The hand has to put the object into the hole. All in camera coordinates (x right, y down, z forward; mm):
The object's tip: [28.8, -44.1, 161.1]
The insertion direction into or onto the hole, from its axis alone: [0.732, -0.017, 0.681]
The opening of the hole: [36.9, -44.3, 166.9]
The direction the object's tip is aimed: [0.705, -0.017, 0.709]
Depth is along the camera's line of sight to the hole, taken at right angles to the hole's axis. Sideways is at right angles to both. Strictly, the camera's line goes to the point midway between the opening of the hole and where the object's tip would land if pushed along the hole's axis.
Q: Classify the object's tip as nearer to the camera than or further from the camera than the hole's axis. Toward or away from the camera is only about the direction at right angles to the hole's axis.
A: further
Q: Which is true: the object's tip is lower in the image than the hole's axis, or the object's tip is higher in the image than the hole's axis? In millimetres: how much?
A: 0.6 mm lower
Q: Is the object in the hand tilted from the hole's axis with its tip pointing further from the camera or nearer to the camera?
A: further
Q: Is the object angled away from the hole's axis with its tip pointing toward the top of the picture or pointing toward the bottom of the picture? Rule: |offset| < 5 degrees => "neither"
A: neither
